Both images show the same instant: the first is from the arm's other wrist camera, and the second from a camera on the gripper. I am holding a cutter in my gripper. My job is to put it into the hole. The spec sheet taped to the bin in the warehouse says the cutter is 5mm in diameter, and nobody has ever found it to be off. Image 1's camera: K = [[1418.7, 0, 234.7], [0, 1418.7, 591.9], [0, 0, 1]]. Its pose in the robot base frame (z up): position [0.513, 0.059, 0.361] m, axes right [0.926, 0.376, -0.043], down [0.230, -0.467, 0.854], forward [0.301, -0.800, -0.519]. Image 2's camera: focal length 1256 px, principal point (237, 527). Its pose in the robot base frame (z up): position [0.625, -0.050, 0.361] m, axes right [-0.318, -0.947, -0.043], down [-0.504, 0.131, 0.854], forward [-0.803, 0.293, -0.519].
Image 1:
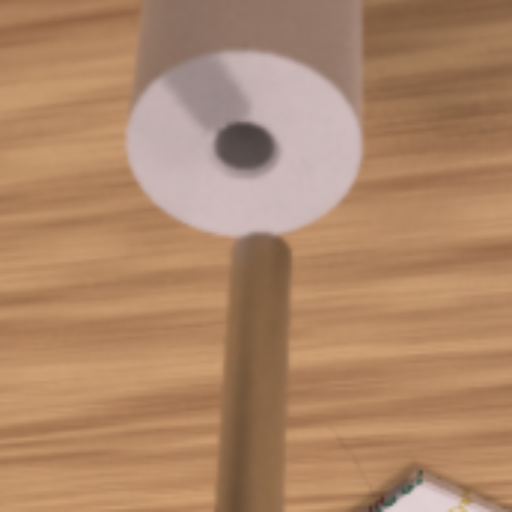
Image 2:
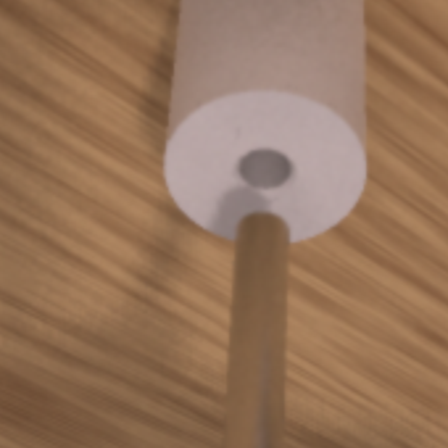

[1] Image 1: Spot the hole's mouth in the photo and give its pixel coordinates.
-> (243, 150)
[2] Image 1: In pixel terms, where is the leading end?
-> (261, 249)
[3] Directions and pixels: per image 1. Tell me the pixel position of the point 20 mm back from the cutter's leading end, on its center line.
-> (252, 442)
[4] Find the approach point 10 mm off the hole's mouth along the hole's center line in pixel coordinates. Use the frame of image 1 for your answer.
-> (238, 235)
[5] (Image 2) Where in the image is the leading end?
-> (262, 227)
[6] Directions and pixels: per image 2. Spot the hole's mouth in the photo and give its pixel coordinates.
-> (264, 173)
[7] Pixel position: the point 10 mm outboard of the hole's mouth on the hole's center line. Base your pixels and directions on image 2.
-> (261, 247)
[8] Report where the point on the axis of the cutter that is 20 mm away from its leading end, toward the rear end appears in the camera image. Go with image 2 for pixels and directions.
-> (255, 397)
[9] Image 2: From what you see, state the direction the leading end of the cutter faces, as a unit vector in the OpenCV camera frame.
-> [0.04, -0.85, 0.52]
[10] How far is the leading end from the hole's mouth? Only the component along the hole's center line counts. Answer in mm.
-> 9.9 mm
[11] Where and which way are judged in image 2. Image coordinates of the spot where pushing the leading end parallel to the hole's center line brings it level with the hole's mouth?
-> (266, 153)
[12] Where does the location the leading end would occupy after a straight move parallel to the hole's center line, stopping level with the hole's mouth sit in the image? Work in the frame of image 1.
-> (265, 166)
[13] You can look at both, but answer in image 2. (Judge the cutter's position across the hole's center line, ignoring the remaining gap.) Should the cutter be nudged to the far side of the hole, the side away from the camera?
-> Yes
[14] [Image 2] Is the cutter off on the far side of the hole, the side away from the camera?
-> No
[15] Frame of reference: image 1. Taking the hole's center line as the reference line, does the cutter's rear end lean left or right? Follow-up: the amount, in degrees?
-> 0°
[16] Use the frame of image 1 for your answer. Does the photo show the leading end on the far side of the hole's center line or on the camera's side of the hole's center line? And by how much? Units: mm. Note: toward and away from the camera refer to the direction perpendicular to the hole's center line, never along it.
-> far side, 1.6 mm
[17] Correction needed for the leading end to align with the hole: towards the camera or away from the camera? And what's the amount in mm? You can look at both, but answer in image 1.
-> towards, 1.6 mm
